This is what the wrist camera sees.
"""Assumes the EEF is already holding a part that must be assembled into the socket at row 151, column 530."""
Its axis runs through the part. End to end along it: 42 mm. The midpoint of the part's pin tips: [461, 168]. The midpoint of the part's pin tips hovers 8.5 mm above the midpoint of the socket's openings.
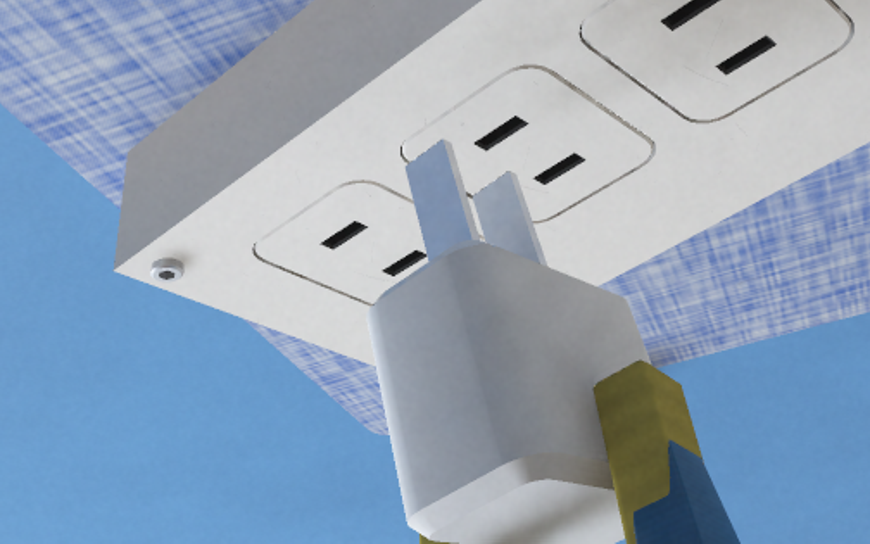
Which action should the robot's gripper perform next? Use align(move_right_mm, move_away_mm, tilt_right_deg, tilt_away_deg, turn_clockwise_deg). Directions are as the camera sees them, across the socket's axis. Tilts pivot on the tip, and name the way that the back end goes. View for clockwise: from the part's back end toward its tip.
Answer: align(9.2, 11.1, -6, -3, -1)

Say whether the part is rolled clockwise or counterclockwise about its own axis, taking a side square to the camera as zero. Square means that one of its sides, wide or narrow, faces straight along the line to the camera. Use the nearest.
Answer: Counterclockwise

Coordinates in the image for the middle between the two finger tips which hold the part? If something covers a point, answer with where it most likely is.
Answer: [542, 434]

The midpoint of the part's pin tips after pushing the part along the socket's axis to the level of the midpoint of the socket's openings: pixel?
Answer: [452, 114]

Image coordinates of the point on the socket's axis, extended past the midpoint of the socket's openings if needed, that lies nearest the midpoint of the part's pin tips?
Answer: [542, 204]

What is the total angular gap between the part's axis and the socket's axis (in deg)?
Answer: 7°
